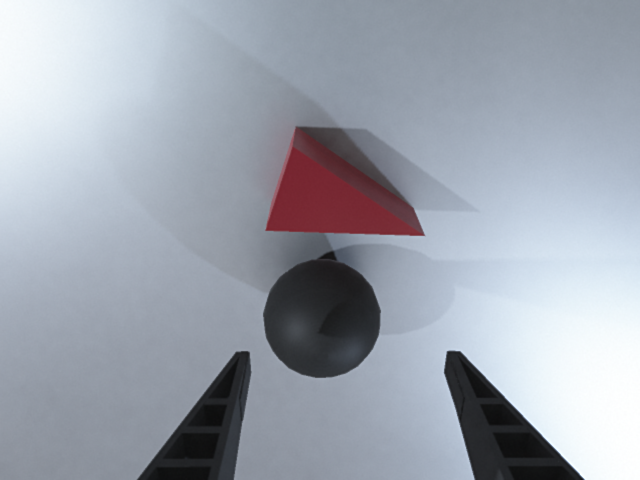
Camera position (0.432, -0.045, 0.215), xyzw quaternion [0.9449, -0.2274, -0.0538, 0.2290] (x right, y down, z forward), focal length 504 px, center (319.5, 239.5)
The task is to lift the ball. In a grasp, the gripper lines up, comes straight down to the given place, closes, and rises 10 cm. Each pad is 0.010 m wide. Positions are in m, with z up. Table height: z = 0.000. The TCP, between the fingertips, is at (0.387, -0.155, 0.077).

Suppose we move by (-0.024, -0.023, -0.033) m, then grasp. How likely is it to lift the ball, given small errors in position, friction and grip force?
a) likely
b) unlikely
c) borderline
b
